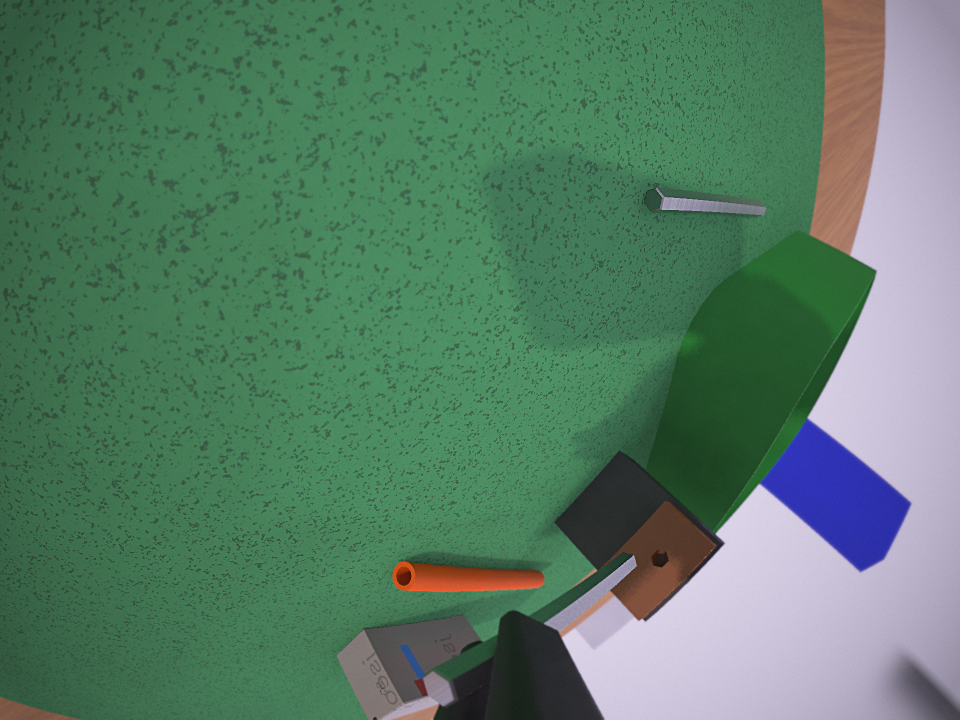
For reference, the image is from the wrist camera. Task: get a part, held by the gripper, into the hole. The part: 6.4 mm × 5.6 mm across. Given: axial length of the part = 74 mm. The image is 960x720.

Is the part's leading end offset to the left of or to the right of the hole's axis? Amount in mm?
1.2 mm left

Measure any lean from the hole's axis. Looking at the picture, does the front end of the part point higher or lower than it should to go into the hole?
higher

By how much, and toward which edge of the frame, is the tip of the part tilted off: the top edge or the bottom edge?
12° toward the top edge

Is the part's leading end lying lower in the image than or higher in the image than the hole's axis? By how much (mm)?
1.5 mm higher

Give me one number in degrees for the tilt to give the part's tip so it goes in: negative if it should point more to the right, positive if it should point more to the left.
+4°

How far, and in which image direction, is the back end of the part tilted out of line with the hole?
4° to the left

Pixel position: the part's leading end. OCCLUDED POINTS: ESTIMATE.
(626, 562)

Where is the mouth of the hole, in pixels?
(659, 558)

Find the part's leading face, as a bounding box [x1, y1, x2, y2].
[616, 551, 636, 572]

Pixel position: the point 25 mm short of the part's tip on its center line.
(590, 590)

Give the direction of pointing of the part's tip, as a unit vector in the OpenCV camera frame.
[0.60, 0.17, 0.78]

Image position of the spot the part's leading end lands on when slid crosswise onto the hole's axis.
(631, 567)

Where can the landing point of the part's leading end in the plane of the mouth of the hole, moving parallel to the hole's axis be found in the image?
(656, 555)
